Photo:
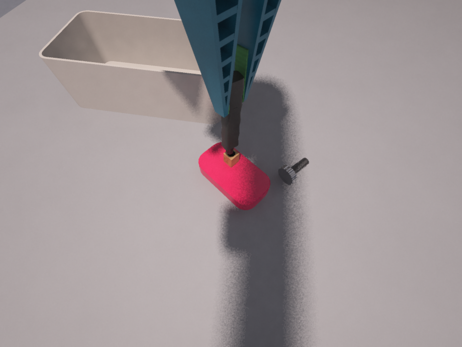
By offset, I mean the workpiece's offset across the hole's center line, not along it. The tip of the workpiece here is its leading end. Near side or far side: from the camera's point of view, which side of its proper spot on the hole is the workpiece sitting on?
Near side
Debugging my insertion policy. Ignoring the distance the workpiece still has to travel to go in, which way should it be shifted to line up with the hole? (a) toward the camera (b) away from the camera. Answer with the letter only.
b
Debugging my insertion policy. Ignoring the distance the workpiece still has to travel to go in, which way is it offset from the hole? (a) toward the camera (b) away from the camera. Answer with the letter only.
a
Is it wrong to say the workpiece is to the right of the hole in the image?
Yes
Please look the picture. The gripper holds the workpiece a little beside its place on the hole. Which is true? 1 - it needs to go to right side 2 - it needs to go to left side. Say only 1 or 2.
1
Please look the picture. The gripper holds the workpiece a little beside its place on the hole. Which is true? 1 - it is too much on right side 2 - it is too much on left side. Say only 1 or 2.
2
